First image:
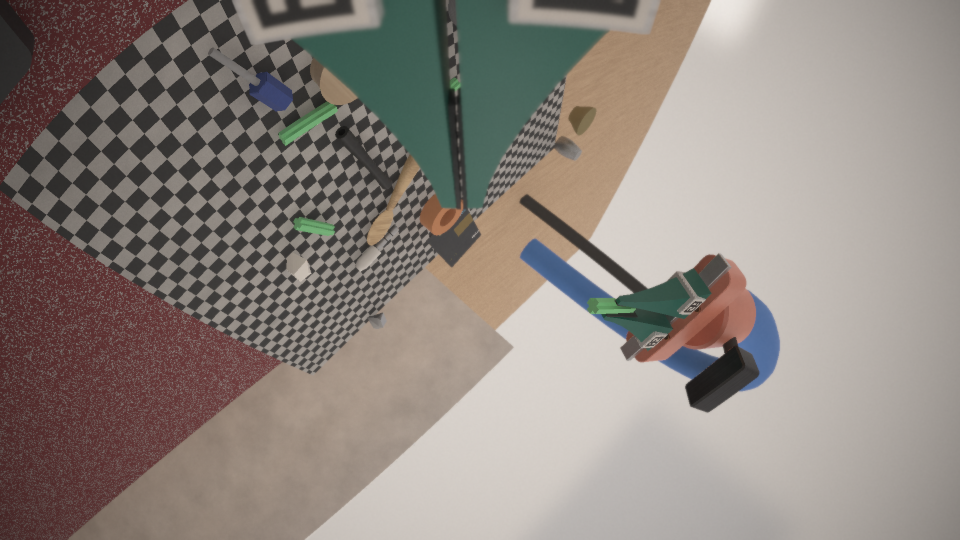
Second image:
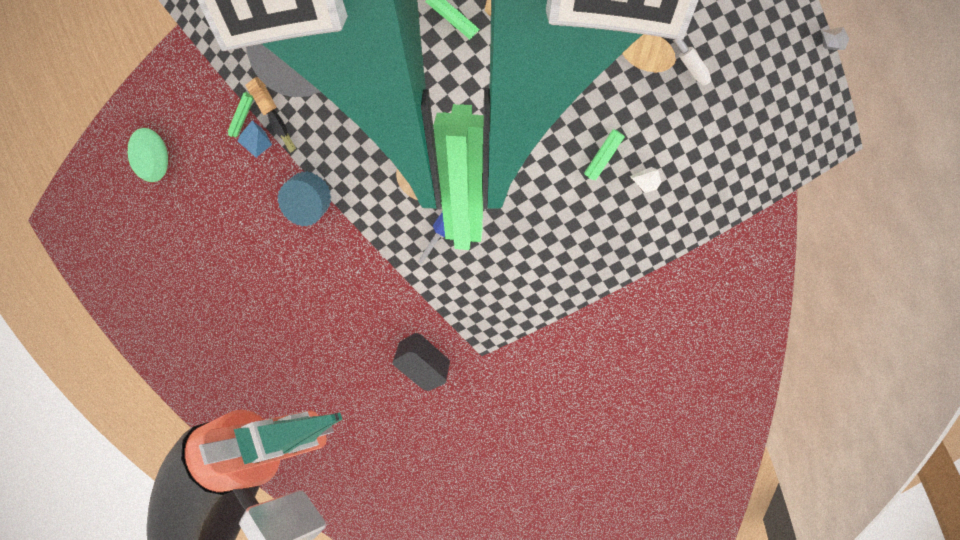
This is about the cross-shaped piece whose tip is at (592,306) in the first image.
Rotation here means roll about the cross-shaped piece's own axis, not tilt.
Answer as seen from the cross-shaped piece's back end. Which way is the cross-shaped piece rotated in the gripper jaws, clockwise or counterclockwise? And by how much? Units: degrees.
6 degrees clockwise
